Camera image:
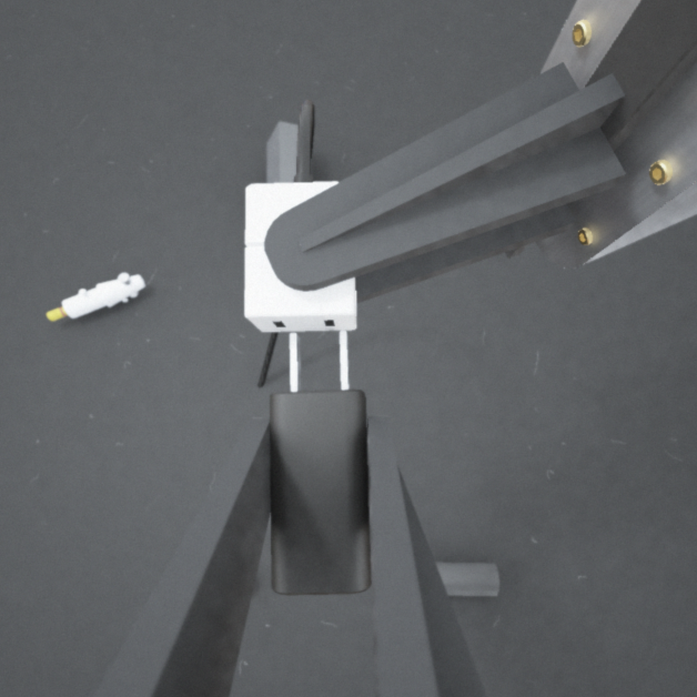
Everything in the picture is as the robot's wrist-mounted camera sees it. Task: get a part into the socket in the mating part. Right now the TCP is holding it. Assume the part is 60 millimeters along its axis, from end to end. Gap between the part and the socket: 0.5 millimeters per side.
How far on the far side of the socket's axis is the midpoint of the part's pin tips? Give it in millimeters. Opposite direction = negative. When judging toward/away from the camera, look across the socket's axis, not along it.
3.8
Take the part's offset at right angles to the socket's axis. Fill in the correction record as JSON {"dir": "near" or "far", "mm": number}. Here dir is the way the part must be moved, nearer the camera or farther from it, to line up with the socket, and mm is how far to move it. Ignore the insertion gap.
{"dir": "near", "mm": 3.8}
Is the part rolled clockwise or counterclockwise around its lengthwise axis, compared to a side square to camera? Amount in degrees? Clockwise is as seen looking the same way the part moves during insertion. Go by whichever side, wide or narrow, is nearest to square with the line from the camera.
7 degrees counterclockwise
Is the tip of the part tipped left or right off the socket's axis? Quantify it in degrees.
1 degree left
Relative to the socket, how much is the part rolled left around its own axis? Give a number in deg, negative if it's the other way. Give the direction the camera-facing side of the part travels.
2
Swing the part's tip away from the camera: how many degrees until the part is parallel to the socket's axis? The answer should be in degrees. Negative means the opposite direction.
-1
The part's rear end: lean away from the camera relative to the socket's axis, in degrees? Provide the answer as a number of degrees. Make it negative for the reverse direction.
-1
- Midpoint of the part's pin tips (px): (319, 333)
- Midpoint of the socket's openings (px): (304, 323)
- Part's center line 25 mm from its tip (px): (321, 430)
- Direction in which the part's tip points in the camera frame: [-0.03, -0.99, 0.13]
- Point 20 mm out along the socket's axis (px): (304, 403)
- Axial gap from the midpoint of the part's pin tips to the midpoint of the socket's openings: 1.7 mm
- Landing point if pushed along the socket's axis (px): (319, 327)
